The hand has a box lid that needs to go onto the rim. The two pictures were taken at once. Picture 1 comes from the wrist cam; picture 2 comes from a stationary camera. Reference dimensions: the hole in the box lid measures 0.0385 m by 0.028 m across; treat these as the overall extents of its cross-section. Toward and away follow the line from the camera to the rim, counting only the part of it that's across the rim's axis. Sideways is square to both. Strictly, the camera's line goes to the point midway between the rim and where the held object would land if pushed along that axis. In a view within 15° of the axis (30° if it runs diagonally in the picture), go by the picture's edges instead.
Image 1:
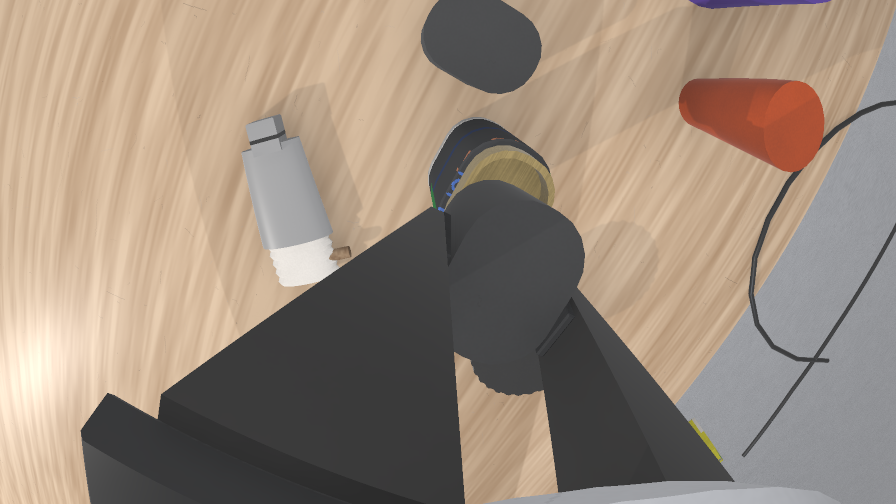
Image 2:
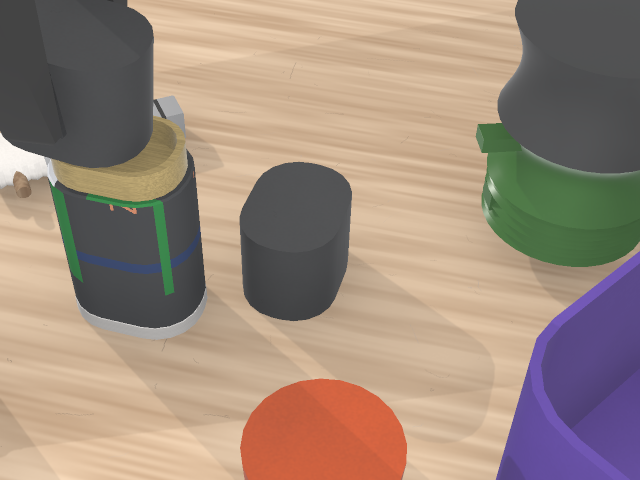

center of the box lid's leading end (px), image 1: (482, 248)
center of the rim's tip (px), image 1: (500, 212)
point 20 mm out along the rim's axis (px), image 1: (514, 236)
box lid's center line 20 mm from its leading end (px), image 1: (498, 270)
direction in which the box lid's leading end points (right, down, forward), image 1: [-0.14, -0.29, 0.95]
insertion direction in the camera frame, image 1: [-0.09, -0.39, 0.92]
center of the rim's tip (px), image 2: (117, 140)
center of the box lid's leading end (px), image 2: (76, 124)
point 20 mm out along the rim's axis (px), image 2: (107, 81)
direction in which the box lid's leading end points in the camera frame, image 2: [-0.13, 0.69, 0.72]
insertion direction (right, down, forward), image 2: [-0.02, 0.71, 0.70]
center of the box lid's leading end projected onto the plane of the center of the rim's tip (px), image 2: (78, 133)
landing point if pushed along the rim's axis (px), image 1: (481, 244)

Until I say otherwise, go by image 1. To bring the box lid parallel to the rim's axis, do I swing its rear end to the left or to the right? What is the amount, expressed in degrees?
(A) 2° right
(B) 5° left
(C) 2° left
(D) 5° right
B

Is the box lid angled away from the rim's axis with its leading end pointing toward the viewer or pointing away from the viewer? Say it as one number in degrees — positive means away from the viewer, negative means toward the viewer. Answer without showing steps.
4

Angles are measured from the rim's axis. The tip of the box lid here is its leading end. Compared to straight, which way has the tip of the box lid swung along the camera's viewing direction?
Away from the camera

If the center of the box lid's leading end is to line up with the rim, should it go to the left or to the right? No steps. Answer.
right

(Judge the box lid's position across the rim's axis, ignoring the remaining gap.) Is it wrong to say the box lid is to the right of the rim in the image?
Yes

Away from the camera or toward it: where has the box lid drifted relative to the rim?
Away from it

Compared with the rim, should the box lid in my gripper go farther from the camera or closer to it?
It should go closer to the camera.

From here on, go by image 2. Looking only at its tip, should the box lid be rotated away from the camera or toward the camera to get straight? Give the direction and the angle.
Toward the camera, 3°

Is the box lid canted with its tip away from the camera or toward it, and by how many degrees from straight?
Tip away from the camera, 3°

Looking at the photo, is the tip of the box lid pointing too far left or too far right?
It's pointing too far left.
